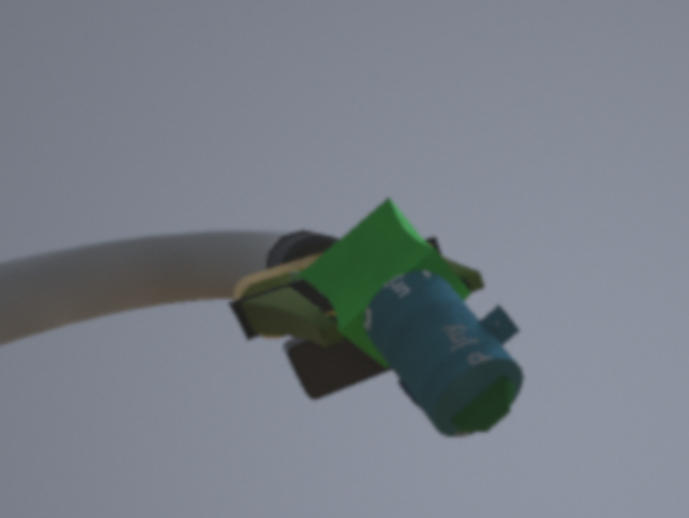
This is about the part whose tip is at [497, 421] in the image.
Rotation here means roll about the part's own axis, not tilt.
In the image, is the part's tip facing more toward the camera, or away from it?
toward
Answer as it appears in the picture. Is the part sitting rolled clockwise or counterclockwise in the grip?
counterclockwise
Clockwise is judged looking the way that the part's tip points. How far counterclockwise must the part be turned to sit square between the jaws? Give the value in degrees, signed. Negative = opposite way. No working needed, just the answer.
26
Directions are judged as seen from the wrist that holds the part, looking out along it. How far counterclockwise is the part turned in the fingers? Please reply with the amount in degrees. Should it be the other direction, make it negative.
-26
